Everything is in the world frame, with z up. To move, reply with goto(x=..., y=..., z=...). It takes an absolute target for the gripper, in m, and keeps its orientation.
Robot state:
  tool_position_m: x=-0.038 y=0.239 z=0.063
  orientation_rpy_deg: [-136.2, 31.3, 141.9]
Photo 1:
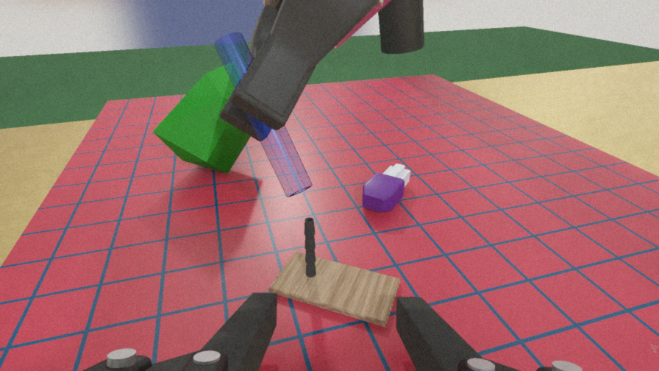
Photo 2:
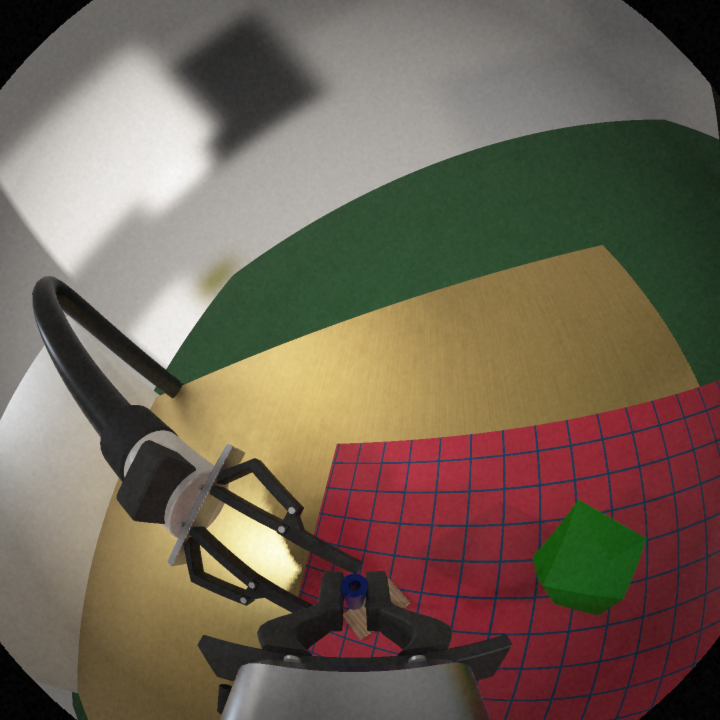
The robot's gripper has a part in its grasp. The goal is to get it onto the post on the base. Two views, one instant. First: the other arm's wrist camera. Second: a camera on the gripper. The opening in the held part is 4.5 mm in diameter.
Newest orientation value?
[-136.2, 31.3, 141.9]
